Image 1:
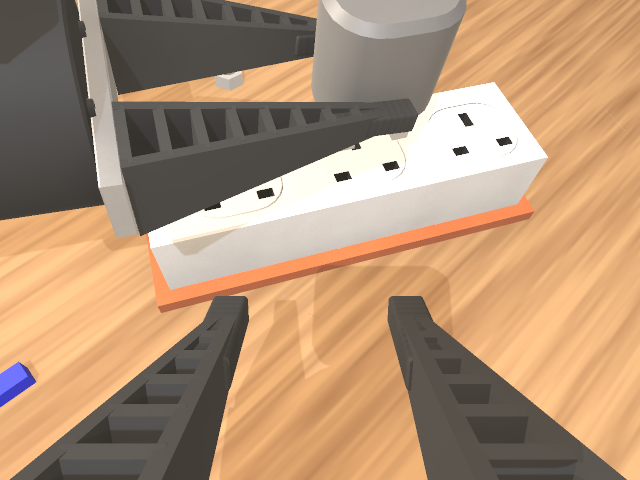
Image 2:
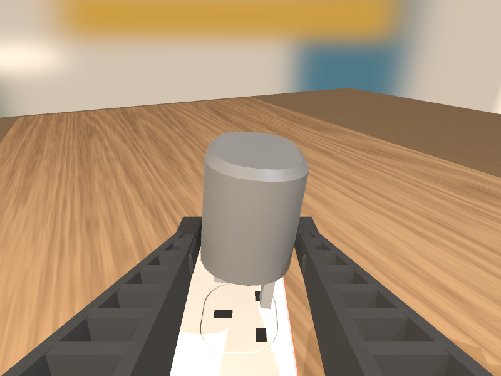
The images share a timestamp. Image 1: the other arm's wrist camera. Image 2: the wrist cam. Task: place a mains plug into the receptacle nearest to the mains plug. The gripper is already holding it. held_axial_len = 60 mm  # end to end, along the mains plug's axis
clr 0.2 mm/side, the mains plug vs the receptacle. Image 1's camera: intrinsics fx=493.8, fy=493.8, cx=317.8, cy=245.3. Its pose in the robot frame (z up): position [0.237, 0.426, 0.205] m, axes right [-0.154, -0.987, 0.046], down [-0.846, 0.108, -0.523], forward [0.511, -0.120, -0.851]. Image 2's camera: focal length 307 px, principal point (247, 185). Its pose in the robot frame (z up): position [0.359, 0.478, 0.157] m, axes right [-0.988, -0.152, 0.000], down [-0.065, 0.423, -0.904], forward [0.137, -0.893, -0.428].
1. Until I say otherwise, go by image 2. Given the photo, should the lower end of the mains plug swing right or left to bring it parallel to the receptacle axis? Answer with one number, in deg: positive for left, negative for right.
-6

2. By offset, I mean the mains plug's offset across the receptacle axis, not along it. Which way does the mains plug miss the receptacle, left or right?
right

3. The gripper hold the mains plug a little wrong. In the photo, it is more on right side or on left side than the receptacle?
Right side

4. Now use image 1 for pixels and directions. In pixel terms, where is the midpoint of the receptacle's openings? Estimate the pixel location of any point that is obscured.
(359, 155)

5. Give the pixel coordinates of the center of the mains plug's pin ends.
(363, 122)

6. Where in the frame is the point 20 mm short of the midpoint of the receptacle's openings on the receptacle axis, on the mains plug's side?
(365, 121)

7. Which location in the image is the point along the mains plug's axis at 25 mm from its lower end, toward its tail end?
(374, 75)

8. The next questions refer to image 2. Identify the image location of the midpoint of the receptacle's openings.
(239, 313)

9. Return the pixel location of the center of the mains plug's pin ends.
(241, 281)

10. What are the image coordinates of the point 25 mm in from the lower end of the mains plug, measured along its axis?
(247, 232)

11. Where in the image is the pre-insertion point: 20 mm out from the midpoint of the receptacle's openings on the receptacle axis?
(239, 280)

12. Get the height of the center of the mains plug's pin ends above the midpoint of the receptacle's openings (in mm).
20.5

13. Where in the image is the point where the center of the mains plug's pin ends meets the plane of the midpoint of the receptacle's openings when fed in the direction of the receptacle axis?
(241, 316)

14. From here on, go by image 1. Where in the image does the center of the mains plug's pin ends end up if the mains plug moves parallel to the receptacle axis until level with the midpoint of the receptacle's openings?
(357, 157)

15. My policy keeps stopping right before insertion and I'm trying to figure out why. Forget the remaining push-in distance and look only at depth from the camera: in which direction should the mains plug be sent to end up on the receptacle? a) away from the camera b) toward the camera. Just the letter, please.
a

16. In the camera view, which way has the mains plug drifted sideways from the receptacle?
To the left

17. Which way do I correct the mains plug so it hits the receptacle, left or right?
right
